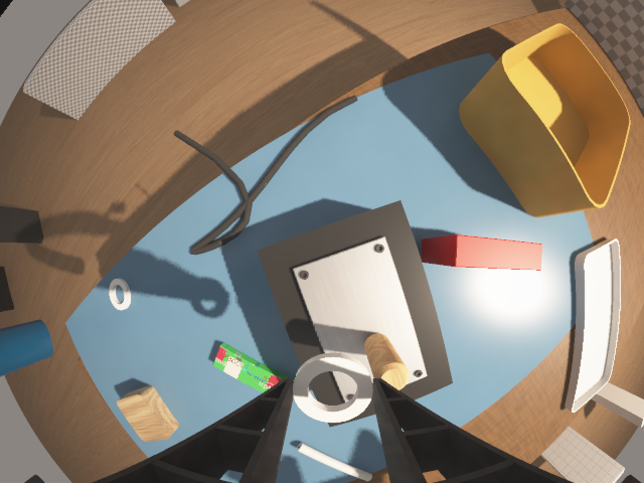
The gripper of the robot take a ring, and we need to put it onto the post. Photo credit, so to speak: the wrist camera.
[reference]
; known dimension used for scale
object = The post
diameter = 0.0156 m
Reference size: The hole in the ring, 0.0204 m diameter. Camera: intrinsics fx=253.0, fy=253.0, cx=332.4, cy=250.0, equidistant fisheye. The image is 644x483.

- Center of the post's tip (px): [393, 380]
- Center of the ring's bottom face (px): [332, 386]
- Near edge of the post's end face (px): [391, 369]
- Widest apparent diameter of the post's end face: 27 px
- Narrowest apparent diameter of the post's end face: 21 px
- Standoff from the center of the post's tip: 2 mm
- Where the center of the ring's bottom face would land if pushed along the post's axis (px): [332, 384]
